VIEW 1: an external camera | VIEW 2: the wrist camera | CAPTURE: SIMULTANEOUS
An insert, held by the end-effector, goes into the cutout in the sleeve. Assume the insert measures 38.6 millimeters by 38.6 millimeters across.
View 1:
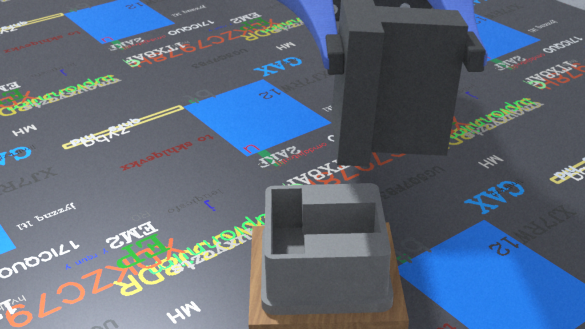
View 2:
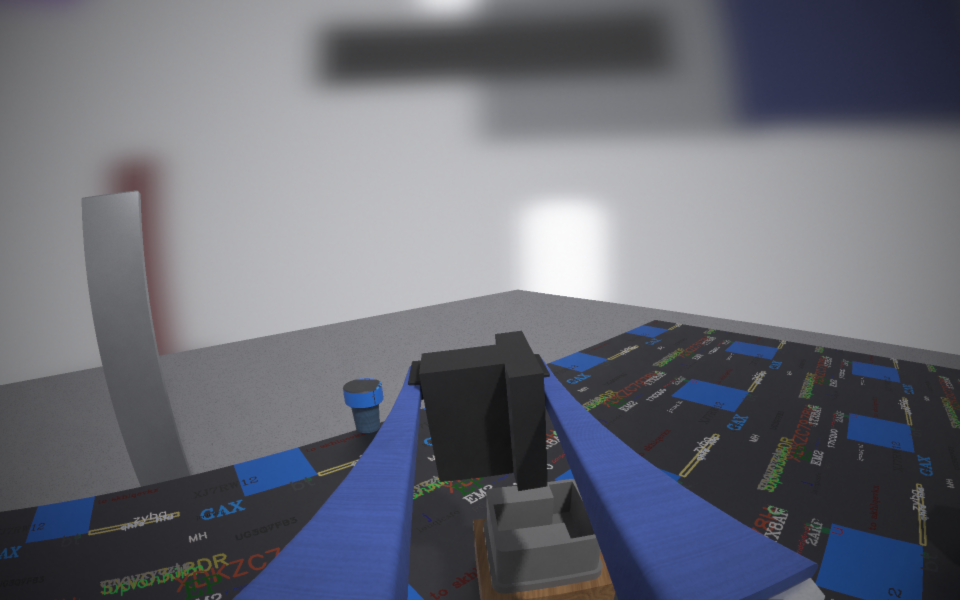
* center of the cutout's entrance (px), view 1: (324, 218)
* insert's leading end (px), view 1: (388, 142)
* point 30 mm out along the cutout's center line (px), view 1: (325, 150)
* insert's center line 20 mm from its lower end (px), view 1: (394, 89)
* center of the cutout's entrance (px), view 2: (541, 512)
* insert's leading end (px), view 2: (488, 462)
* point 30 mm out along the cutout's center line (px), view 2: (543, 456)
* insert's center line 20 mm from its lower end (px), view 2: (483, 420)
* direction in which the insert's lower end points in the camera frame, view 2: [0.11, 0.96, 0.27]
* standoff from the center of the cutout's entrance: 31.2 mm
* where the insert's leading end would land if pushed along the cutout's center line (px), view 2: (490, 521)
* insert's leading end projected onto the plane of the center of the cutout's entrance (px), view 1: (384, 212)

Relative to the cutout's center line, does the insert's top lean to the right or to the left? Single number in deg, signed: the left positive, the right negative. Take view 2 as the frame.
3.3

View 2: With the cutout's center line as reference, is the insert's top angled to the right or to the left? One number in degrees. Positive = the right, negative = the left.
-3.3

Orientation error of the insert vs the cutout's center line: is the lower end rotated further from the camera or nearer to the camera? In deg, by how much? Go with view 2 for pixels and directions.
5.7° further

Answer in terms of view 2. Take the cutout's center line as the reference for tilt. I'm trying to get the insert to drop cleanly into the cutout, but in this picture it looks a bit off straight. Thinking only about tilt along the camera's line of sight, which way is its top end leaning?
Toward the camera

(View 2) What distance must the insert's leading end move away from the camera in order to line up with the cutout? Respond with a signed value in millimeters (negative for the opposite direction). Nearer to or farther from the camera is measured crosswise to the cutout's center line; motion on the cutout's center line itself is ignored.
6.3

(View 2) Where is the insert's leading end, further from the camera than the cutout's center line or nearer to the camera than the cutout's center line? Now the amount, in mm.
6.3 mm nearer

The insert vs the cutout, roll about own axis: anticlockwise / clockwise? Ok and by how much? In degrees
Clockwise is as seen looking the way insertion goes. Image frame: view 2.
0.9° clockwise

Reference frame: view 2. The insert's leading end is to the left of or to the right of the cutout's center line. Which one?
left

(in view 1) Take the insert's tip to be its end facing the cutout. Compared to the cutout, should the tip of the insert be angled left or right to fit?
Right.
